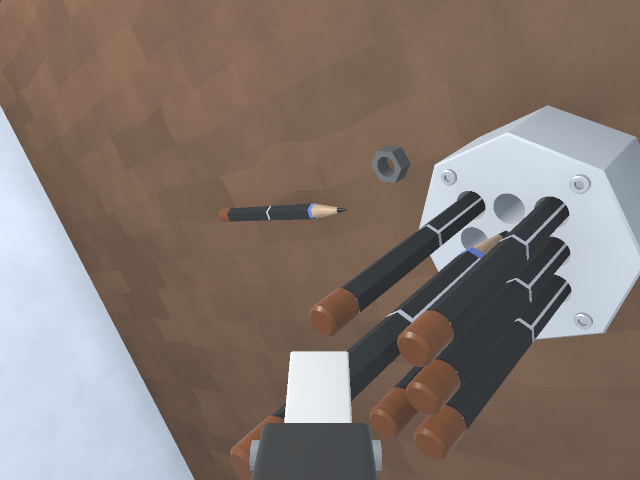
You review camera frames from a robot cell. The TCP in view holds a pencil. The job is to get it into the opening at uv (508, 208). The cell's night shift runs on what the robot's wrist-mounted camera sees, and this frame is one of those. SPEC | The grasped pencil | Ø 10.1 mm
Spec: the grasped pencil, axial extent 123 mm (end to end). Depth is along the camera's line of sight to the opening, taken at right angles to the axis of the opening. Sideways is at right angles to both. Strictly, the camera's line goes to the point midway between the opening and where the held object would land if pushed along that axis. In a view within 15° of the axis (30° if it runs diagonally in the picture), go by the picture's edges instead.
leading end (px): (506, 231)
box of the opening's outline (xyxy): [493, 193, 525, 224]
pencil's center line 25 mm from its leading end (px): (472, 262)
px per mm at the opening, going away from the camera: 2.3
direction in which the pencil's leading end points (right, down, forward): [0.65, -0.40, 0.64]
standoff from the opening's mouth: 11.0 mm
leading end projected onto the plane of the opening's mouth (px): (519, 219)
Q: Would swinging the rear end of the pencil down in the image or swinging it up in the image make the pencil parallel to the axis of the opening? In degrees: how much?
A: 0.4° down
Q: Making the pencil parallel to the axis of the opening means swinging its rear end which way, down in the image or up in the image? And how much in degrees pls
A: 0.4° down
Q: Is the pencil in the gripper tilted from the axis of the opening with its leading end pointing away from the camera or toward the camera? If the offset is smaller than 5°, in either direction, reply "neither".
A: neither
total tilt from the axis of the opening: 0.7°
